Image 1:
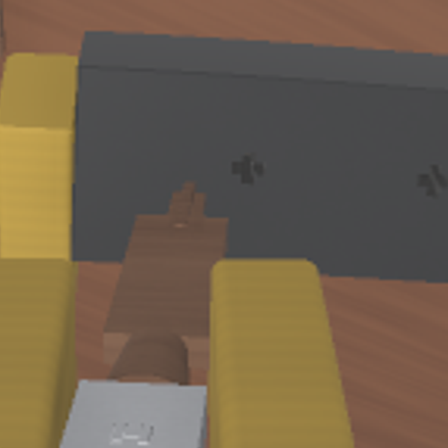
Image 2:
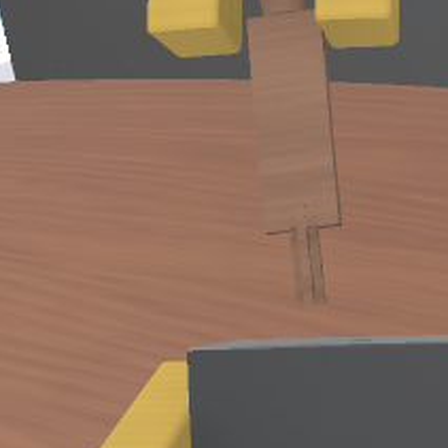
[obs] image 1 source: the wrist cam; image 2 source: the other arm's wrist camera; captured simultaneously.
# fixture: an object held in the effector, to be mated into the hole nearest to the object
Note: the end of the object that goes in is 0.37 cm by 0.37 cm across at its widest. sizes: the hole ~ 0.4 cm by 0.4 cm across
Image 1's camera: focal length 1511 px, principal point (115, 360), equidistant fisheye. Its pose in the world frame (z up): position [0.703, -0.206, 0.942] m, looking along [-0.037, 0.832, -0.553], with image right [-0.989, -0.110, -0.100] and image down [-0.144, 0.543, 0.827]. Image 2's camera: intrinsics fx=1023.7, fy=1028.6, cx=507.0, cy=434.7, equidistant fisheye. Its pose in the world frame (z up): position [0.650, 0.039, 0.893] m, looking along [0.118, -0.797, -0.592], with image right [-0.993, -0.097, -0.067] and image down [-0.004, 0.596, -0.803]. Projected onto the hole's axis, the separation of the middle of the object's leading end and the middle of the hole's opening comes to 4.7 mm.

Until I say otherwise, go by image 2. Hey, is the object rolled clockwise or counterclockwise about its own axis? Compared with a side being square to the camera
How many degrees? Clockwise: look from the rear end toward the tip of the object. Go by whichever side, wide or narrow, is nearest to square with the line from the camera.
Unclear from this view: somewhere between 23.0 degrees clockwise and 12.0 degrees counterclockwise. I'd look again from closer, or from another side.
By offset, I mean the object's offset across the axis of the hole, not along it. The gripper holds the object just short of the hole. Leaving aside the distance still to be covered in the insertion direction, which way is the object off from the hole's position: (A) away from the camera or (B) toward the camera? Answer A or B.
B
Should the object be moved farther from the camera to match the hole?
Yes
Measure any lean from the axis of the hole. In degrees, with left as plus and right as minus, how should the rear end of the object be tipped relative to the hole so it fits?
-5.1°
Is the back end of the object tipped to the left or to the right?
left
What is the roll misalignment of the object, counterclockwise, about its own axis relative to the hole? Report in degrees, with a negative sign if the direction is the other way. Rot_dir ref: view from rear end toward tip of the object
+3.1
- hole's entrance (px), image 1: (249, 168)
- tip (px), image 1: (189, 196)
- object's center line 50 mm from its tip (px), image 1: (143, 409)
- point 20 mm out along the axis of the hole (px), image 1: (257, 233)
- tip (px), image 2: (311, 305)
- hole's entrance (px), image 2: (366, 339)
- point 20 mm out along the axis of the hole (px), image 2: (364, 188)
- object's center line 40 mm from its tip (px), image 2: (284, 9)
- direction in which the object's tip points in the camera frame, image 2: [0.10, 0.99, 0.14]
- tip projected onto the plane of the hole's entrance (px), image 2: (312, 341)
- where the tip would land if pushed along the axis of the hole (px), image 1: (189, 182)
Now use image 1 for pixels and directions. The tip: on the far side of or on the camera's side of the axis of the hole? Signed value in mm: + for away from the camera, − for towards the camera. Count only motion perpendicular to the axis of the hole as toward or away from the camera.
+1
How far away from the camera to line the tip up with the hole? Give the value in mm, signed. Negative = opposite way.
-1
